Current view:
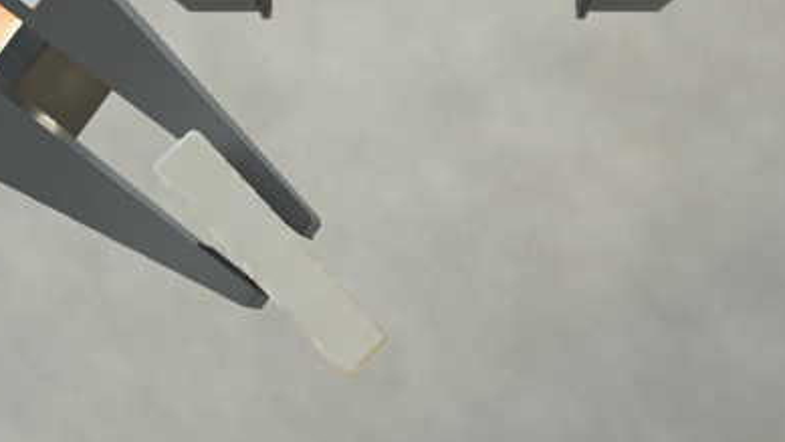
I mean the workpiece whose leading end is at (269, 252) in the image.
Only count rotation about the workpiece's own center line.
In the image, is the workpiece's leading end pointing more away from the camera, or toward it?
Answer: Toward
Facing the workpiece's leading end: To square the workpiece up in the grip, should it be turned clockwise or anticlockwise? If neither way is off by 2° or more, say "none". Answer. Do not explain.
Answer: Anticlockwise
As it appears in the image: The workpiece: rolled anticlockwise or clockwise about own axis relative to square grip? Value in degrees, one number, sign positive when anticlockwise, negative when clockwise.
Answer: -11
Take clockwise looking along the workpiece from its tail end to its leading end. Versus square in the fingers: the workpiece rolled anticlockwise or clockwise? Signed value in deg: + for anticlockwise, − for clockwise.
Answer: 11
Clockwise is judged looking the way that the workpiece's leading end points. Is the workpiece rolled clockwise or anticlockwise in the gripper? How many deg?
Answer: Anticlockwise, 11°
